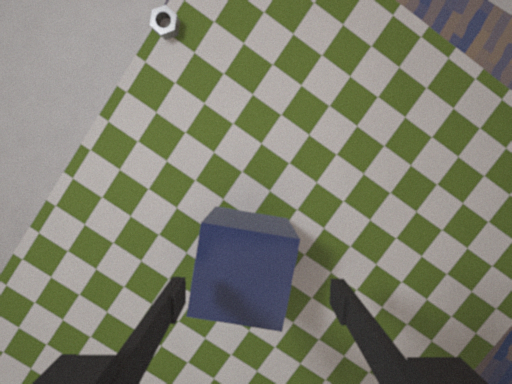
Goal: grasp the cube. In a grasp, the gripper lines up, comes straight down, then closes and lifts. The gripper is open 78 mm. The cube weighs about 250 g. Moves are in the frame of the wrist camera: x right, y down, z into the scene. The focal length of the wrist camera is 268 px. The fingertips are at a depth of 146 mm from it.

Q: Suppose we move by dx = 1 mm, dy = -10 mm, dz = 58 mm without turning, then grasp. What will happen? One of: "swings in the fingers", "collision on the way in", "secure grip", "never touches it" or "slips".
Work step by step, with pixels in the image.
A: Open fingertips: (207, 248) and (309, 249)
Their height above the table: 36 mm
Way in: a finger hits the cube at (197, 272).
Answer: collision on the way in

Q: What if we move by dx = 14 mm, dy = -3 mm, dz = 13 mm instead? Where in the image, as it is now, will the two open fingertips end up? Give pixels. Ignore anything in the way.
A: (215, 276) and (346, 277)

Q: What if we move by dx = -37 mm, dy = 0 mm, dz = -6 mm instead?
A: (111, 293) and (261, 295)

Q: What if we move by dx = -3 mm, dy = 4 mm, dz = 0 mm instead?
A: (180, 297) and (324, 298)

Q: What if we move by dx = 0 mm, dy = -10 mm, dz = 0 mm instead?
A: (186, 271) and (329, 272)

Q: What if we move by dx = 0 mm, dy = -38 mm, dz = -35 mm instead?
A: (163, 227) and (353, 229)

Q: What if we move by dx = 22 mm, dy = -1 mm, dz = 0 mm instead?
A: (226, 288) and (370, 289)

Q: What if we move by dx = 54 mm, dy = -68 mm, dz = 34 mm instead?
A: (280, 169) and (396, 171)

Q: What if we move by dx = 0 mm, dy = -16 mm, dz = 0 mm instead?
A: (186, 260) and (329, 261)
